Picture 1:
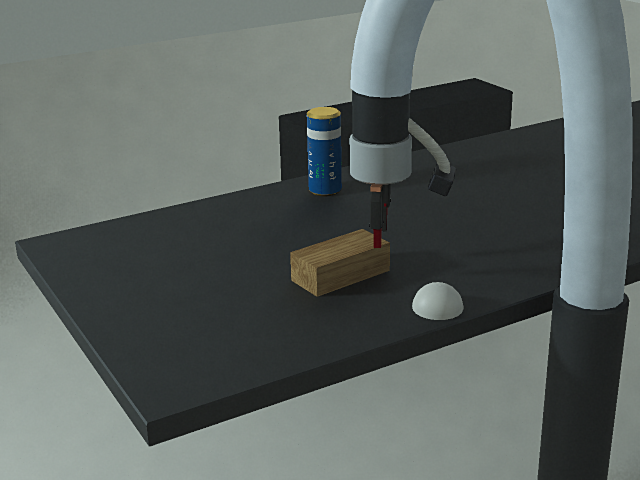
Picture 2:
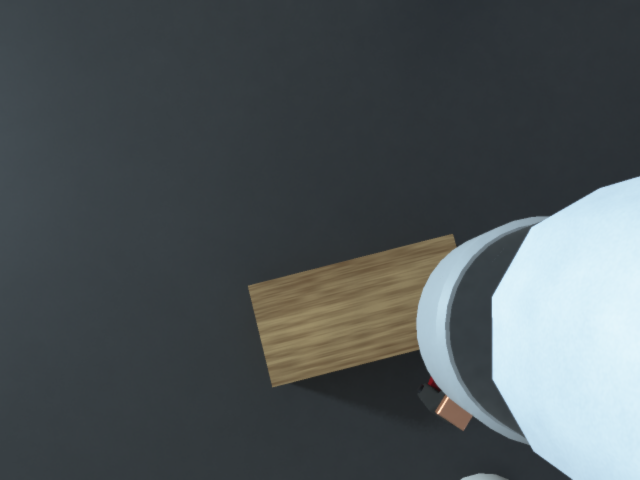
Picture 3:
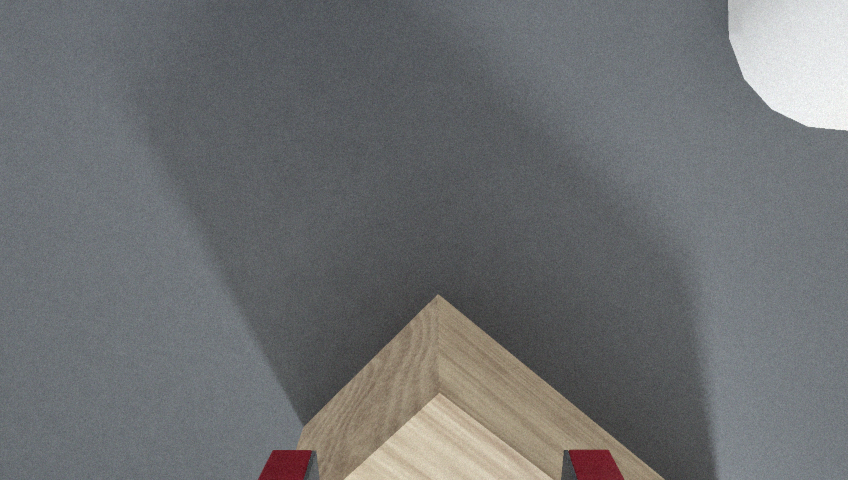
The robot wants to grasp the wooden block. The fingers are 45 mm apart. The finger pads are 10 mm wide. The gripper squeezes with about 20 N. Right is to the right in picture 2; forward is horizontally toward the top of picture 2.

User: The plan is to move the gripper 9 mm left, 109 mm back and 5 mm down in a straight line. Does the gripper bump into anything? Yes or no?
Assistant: No
